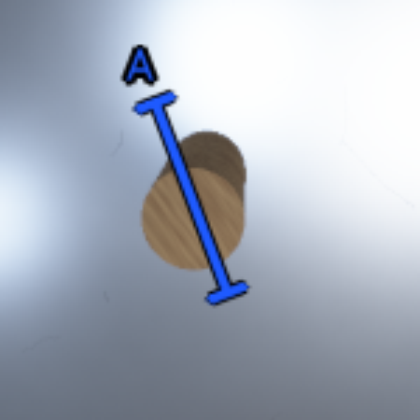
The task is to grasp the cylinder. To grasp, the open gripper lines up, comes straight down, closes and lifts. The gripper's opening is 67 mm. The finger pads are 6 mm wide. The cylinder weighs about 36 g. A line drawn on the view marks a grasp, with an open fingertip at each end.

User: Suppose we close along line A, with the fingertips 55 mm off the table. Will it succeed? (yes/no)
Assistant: yes
